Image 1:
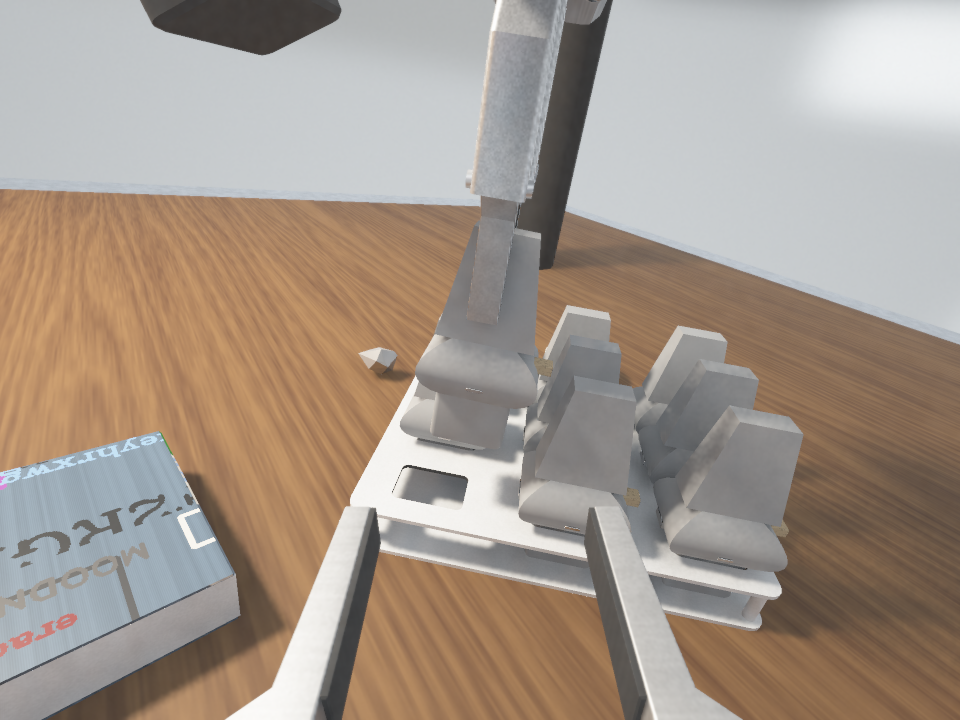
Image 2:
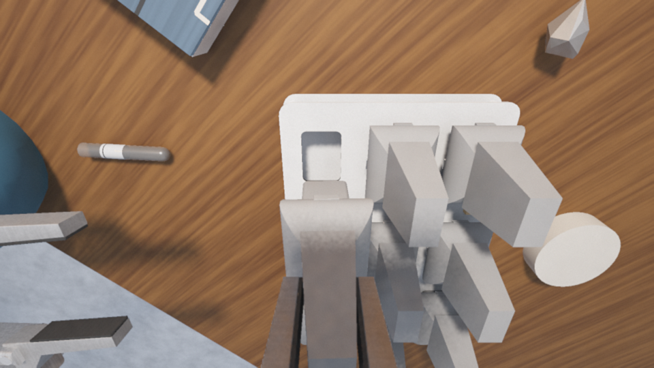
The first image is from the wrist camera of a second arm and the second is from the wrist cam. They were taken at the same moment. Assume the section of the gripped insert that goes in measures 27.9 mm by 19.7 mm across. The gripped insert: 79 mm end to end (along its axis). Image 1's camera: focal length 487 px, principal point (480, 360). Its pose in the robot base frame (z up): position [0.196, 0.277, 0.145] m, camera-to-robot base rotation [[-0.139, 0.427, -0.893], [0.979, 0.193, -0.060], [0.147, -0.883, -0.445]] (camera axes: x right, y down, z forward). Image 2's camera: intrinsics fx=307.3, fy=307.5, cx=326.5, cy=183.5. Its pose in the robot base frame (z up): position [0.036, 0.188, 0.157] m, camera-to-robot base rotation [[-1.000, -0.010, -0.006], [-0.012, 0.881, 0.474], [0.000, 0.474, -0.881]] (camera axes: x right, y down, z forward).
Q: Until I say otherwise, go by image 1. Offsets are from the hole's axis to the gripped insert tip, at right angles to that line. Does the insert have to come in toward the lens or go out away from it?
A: in
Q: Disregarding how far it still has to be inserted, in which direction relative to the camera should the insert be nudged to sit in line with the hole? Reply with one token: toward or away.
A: toward
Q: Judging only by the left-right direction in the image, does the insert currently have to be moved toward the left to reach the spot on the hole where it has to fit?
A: Yes
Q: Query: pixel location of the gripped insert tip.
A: (468, 429)
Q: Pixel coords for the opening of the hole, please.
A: (431, 486)
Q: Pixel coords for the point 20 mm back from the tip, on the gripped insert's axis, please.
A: (476, 385)
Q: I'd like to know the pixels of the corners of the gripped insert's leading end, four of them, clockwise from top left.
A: (440, 410), (502, 424), (498, 450), (430, 435)
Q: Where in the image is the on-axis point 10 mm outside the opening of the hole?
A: (433, 467)
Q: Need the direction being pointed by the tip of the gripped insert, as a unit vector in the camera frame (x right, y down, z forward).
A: [-0.18, 0.89, 0.42]
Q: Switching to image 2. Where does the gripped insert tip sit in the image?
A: (324, 205)
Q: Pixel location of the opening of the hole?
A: (321, 157)
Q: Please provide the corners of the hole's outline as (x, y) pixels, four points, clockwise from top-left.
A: (300, 131), (341, 131), (340, 181), (302, 181)
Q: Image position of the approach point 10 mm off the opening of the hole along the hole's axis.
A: (321, 165)
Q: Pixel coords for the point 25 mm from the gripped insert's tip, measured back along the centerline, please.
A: (326, 240)
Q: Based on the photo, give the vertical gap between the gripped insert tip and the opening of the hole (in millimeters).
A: 30.4
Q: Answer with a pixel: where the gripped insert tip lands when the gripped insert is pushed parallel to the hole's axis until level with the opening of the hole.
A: (325, 176)
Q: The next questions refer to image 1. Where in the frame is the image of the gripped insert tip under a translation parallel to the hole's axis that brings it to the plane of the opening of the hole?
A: (458, 488)
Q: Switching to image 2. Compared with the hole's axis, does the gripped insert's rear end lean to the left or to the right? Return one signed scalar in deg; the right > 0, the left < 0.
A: 2
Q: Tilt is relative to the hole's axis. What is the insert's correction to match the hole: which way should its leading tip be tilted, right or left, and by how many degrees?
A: Right, 2 degrees
